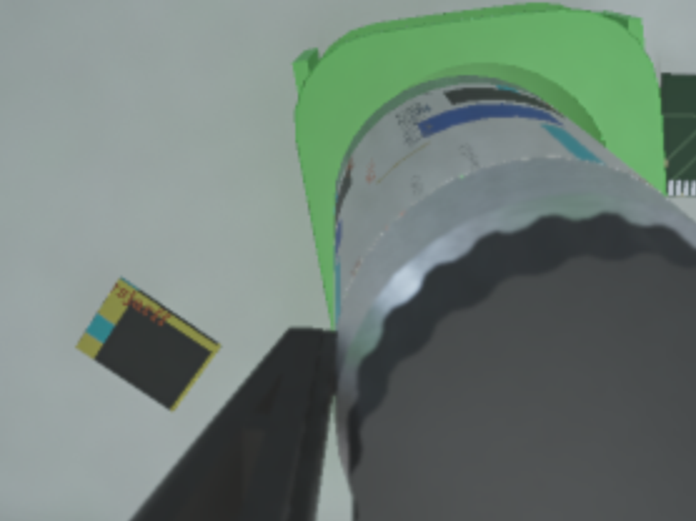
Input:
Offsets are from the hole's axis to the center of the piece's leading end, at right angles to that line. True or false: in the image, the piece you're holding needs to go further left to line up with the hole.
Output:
False
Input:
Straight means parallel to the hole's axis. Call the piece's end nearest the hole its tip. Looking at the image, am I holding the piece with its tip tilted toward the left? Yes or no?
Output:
Yes
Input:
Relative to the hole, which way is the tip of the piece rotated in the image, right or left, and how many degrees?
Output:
Left, 3 degrees
